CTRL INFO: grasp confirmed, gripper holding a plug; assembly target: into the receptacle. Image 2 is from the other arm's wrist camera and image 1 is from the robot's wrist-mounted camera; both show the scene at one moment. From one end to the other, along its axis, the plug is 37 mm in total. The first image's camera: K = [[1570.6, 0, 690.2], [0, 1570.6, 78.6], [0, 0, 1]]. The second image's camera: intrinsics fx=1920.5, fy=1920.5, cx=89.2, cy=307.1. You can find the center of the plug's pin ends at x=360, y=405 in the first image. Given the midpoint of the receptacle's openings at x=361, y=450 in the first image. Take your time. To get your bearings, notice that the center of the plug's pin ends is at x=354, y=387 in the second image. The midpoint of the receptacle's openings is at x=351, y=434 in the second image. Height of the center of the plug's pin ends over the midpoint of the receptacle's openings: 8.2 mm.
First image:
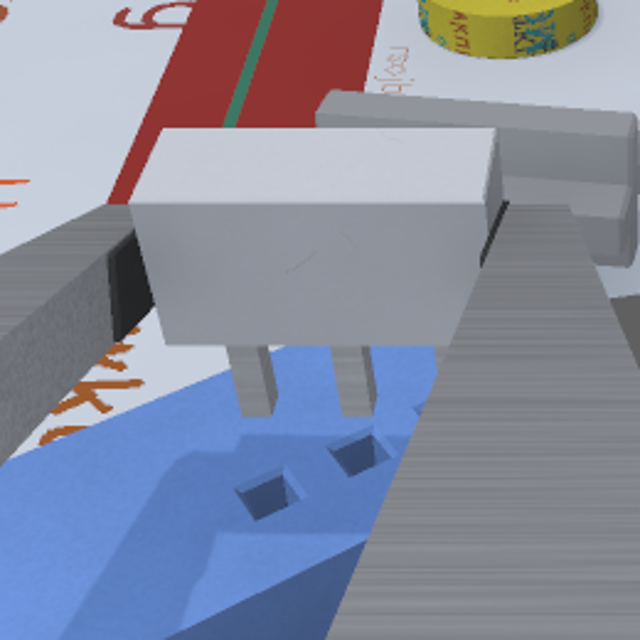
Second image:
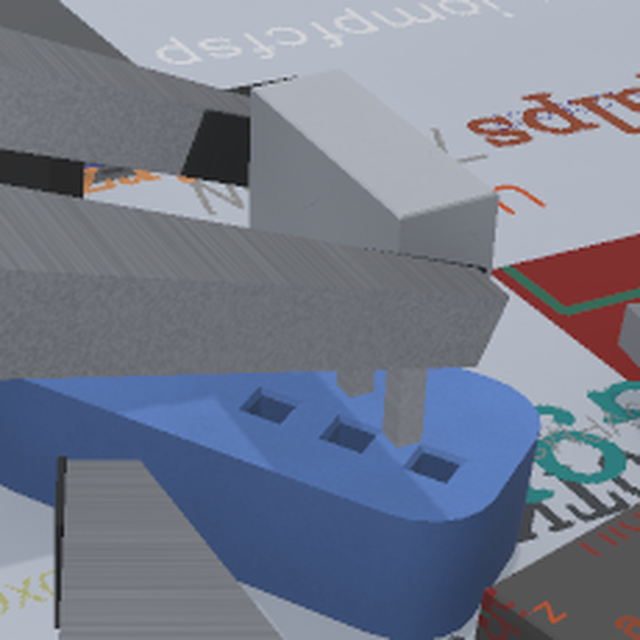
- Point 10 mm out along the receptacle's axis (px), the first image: x=354, y=388
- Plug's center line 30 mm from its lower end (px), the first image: x=327, y=213
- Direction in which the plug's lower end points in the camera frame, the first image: [0.00, 0.82, 0.57]
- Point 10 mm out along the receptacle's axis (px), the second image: x=360, y=372
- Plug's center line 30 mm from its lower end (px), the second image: x=365, y=187
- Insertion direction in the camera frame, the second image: [-0.04, 0.85, 0.52]
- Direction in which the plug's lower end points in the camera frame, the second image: [0.03, 0.84, 0.54]
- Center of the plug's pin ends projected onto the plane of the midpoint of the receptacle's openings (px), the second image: x=347, y=438
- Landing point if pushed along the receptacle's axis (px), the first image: x=366, y=456
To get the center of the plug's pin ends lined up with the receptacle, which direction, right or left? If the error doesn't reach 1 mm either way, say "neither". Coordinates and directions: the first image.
neither
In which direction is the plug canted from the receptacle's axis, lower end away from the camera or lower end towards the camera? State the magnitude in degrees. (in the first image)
Away, 4 degrees
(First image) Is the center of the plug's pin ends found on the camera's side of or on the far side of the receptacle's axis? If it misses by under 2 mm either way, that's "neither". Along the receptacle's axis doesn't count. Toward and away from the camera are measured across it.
neither
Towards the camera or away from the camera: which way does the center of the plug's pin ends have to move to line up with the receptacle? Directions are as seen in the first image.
Away
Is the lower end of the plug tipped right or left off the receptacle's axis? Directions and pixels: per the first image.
Right
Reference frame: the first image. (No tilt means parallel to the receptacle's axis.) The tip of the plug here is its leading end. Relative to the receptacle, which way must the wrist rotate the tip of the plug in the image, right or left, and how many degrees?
Left, 2 degrees
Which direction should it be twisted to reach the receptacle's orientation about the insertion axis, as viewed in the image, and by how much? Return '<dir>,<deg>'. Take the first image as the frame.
counterclockwise,37
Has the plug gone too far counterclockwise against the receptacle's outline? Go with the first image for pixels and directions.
No
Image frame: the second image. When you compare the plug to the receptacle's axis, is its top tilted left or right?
Left
